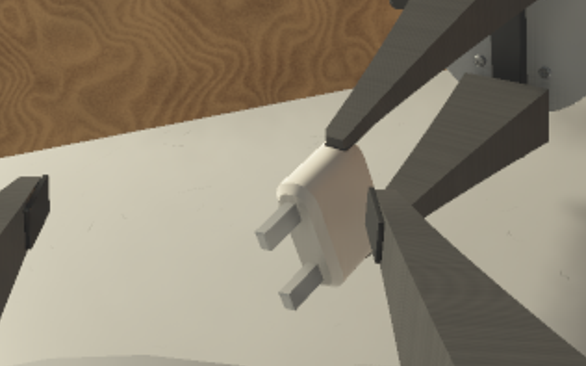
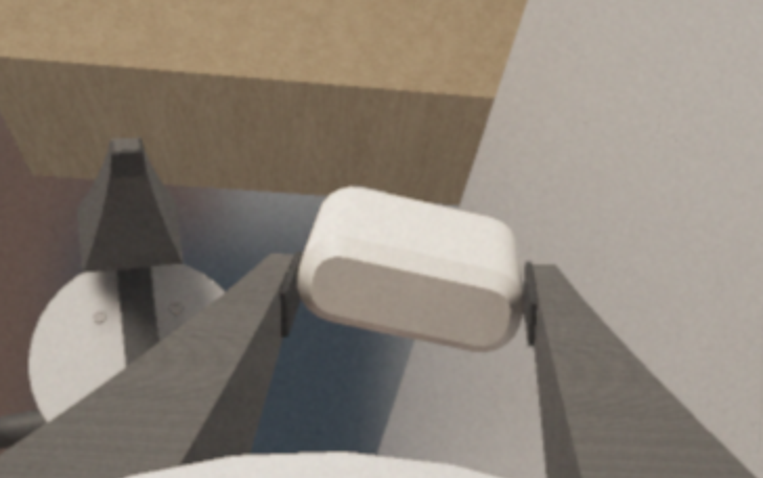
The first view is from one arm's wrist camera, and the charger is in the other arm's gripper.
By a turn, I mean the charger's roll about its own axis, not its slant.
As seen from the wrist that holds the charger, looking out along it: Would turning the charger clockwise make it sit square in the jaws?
no
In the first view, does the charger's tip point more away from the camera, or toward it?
toward
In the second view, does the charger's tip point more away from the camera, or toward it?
away
